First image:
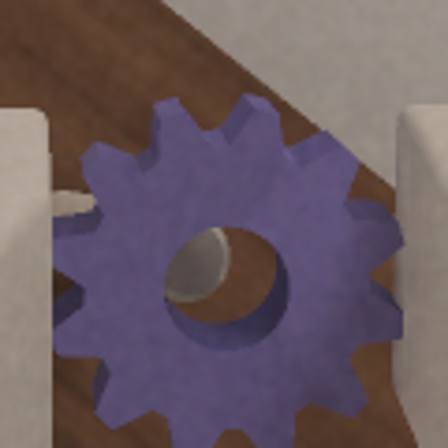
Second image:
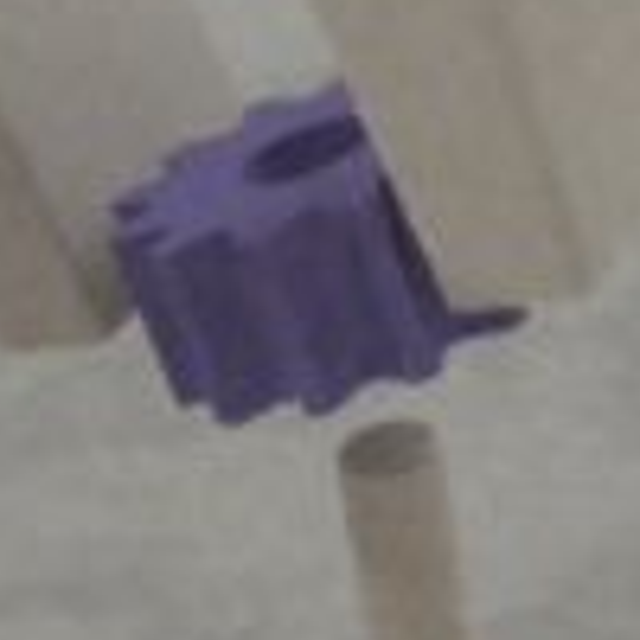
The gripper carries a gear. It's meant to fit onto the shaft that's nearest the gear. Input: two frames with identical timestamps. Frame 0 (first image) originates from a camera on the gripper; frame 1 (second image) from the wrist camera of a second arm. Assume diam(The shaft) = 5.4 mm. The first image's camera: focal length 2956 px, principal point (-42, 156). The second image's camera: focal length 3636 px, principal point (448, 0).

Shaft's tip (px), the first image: (188, 257)
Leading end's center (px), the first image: (216, 264)
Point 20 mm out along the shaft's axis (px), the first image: (285, 280)
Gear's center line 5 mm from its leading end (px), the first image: (222, 278)
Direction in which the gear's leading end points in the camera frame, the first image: [0.02, -0.11, 0.99]
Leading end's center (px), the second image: (371, 317)
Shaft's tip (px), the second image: (390, 440)
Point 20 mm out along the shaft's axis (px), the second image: (332, 44)
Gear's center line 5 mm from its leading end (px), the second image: (334, 223)
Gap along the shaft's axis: 6 mm
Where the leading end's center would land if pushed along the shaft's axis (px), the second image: (389, 440)
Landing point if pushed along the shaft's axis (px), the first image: (187, 257)
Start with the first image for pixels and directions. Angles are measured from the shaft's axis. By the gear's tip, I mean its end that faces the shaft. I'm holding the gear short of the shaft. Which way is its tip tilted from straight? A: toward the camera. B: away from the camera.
B
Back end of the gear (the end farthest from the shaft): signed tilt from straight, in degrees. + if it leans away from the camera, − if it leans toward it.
-10°
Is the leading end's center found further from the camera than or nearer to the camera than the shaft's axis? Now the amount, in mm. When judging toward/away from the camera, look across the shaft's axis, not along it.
0 mm
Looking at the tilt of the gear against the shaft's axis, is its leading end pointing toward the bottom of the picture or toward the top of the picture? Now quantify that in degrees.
Up, 8°
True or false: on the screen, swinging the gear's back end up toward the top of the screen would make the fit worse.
False
